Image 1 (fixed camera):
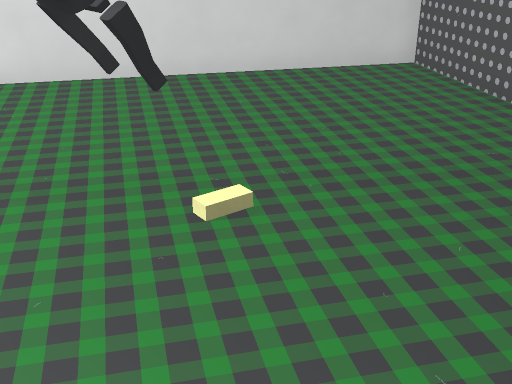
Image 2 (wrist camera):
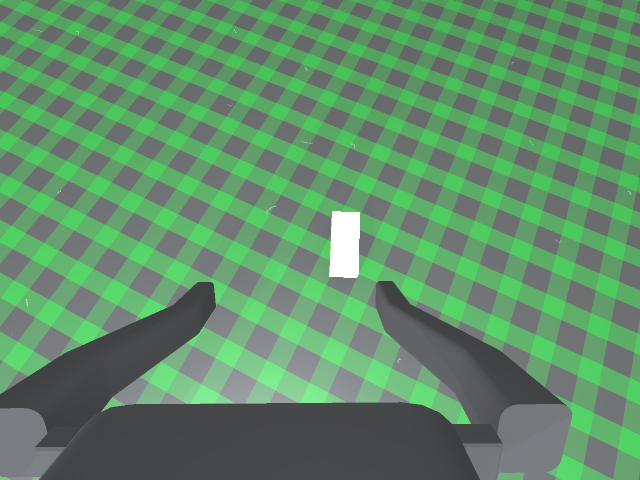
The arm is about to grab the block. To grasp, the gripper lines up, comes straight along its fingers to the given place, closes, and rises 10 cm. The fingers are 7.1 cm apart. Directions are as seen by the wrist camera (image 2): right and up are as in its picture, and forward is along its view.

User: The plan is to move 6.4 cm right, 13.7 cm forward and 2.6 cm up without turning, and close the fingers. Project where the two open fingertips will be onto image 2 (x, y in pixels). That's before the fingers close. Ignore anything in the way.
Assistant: (340, 238) and (423, 237)

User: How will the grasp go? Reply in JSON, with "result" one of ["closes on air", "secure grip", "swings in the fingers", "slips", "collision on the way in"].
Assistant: {"result": "collision on the way in"}
